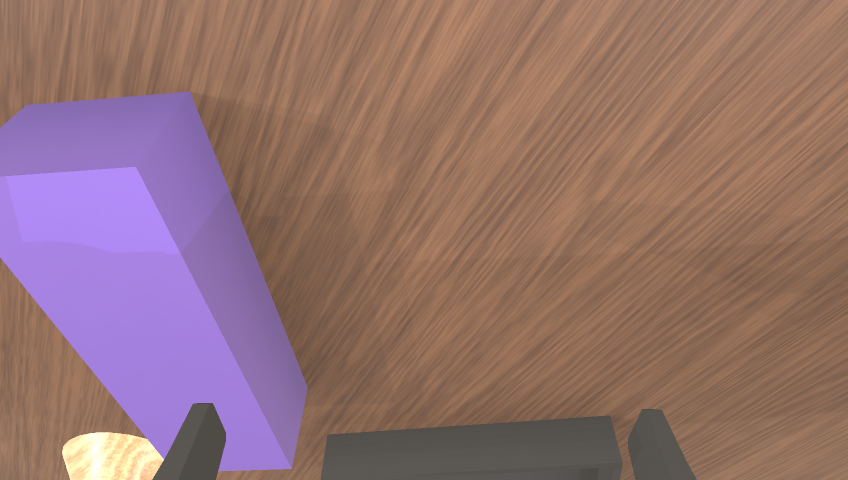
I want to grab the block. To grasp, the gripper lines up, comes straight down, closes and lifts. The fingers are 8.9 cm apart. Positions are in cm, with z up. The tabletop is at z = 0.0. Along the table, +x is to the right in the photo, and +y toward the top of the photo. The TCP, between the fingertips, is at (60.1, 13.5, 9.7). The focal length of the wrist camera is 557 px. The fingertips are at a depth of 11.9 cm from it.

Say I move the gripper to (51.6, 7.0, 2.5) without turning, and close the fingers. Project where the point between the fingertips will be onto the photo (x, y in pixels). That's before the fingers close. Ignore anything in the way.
(209, 341)

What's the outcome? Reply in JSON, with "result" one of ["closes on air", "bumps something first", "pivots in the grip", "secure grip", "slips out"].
{"result": "secure grip"}

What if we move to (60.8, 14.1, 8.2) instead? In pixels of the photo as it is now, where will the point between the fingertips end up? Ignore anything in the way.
(456, 346)

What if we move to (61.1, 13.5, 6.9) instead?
(465, 323)
